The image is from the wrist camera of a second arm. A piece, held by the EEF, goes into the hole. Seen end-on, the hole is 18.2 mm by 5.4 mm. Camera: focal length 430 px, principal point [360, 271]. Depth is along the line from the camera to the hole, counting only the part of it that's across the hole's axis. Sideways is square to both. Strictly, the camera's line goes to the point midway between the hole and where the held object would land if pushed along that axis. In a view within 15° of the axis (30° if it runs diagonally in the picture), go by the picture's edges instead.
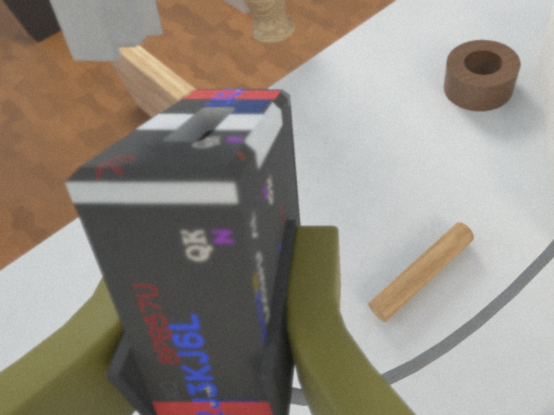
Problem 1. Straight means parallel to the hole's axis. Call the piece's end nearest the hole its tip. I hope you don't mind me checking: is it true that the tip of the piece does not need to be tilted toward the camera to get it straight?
No
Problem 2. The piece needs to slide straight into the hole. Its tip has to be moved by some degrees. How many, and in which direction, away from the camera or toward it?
5 degrees, toward the camera.
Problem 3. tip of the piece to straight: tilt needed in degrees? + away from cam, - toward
-5°
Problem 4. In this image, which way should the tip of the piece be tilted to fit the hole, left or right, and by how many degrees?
Left, 2 degrees
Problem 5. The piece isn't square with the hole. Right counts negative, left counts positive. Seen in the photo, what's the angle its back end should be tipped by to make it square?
-2°
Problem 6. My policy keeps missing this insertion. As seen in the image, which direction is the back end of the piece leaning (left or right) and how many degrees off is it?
Left, 2 degrees
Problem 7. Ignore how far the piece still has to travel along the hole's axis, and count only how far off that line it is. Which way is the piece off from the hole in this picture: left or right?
left
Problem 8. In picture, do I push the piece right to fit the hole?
Yes
